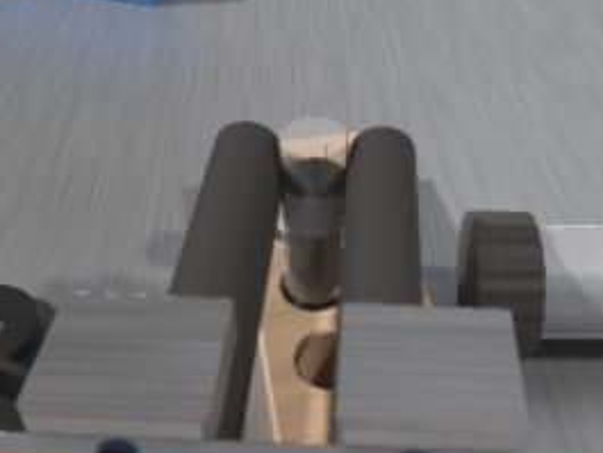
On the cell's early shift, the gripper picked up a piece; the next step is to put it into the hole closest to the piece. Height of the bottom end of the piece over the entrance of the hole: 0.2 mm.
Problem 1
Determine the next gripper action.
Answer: It's lined up and straight, so slide it straight in.
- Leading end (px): x=315, y=283
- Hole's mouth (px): x=315, y=283
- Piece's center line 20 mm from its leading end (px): x=314, y=216
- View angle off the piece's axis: 43.4 deg
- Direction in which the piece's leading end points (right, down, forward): [-0.03, 0.80, 0.60]
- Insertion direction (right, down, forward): [-0.03, 0.80, 0.60]
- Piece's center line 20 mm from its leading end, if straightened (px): x=314, y=216
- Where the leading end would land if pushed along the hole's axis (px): x=315, y=283
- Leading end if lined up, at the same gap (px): x=315, y=283
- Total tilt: 0.0 deg
